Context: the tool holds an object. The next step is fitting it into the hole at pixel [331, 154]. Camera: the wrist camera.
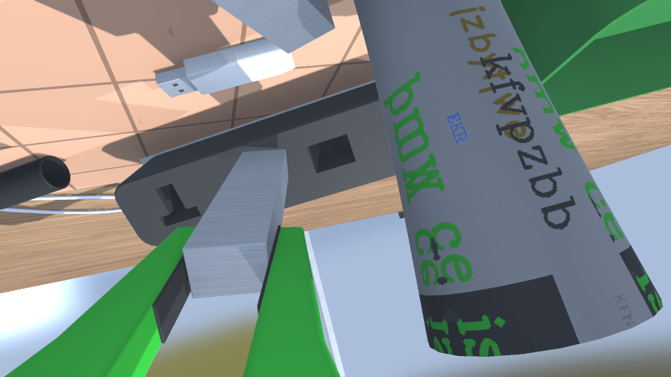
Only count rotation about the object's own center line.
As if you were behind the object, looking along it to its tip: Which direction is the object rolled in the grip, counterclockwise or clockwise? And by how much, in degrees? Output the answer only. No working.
3 degrees counterclockwise
